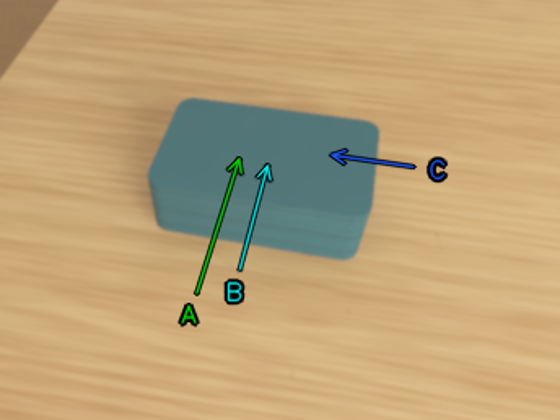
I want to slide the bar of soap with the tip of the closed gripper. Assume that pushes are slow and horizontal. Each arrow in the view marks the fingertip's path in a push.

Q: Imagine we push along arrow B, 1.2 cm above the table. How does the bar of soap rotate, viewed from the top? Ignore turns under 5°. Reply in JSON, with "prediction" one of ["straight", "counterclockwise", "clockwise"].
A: {"prediction": "straight"}
